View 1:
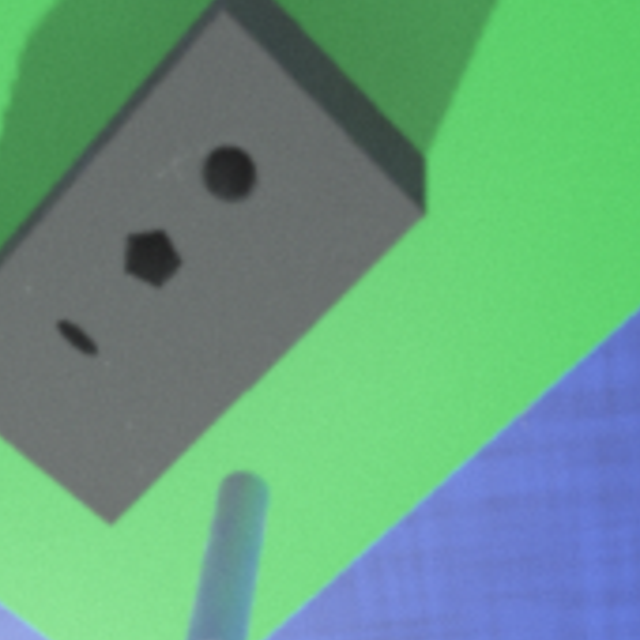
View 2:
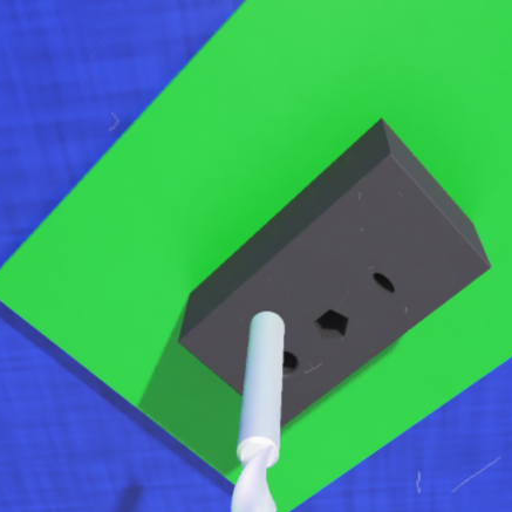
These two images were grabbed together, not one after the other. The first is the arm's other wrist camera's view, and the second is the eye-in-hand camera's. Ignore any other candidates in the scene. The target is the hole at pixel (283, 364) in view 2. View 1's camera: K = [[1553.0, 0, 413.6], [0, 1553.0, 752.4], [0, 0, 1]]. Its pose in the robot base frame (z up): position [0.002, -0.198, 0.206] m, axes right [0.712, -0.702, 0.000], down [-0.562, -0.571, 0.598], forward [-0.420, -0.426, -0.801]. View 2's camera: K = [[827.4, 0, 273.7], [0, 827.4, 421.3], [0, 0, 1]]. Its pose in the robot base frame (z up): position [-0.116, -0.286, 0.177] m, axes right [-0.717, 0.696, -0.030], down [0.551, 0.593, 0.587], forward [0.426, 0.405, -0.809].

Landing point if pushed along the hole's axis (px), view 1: [264, 384]

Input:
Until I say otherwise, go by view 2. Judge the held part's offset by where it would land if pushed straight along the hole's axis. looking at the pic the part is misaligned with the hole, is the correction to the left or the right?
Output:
to the right

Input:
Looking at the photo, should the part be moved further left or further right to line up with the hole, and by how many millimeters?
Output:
Further right, 3.4 mm

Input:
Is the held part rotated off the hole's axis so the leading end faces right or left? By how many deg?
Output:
0°
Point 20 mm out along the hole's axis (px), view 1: [211, 230]
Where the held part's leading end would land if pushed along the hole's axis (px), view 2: [272, 253]

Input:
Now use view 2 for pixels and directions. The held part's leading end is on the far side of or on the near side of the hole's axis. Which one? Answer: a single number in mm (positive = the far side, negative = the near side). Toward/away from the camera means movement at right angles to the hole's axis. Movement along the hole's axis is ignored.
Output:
-25.2
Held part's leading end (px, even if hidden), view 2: [267, 324]
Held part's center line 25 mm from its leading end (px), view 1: [221, 613]
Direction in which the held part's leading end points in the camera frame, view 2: [0.03, -0.59, 0.81]
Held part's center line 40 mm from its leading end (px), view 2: [255, 478]
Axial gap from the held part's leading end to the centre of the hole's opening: 28.2 mm
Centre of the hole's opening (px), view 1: [230, 172]
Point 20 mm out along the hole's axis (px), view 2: [281, 419]
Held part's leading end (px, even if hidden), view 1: [244, 491]
